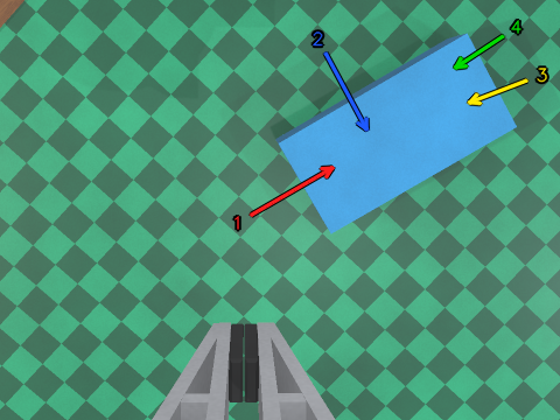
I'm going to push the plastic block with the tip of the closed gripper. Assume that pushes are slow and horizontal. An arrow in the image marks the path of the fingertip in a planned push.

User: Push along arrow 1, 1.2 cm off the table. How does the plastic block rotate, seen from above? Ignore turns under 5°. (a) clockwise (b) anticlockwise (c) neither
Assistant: c
